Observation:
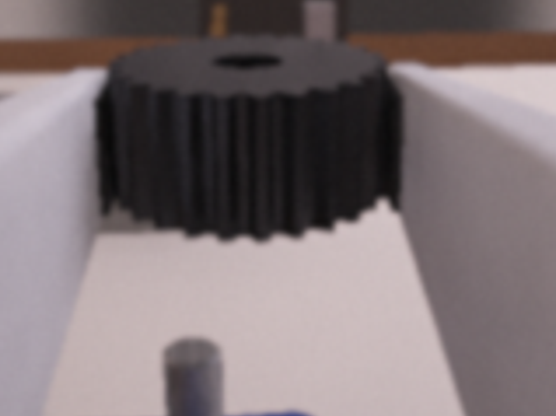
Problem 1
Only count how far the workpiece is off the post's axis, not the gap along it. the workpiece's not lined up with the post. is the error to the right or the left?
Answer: to the right
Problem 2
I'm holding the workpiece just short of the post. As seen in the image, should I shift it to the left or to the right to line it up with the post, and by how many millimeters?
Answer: To the left, 10 mm
